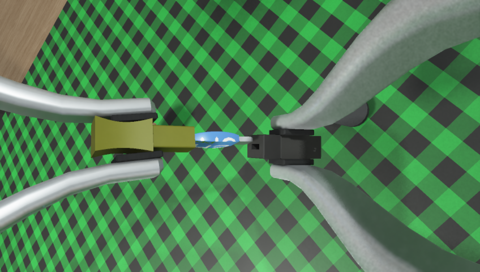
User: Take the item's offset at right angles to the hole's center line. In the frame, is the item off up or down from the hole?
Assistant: up
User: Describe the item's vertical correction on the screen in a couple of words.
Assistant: Move it down
